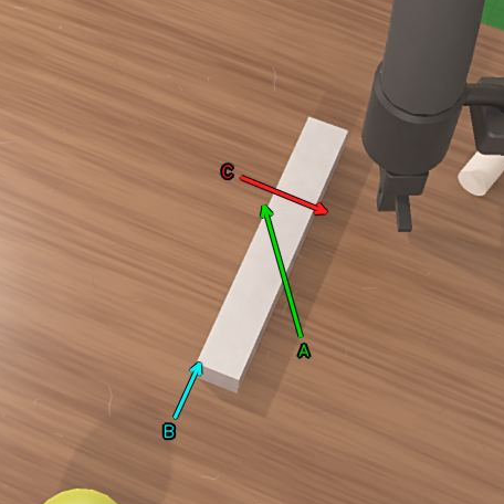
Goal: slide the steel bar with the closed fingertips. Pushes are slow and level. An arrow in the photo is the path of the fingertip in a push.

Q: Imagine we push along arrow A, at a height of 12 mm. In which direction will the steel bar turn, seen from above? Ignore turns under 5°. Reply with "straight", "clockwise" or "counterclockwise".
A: straight
